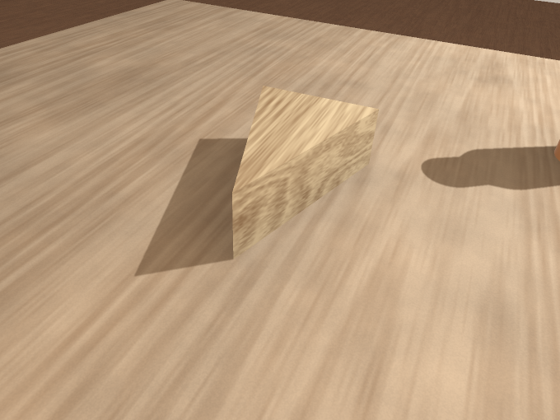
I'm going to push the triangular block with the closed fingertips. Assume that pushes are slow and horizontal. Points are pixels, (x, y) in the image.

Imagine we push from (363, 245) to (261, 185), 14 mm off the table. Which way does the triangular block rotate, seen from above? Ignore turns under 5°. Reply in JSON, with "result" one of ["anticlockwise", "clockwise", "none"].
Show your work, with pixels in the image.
In the image, it goes mostly left.
The center of mass is at (294, 151). Projected to the push's height, it's at (294, 159).
The push's line passes below the center of mass.
Pushing left, below the center of mass, turns it clockwise.
Answer: {"result": "clockwise"}
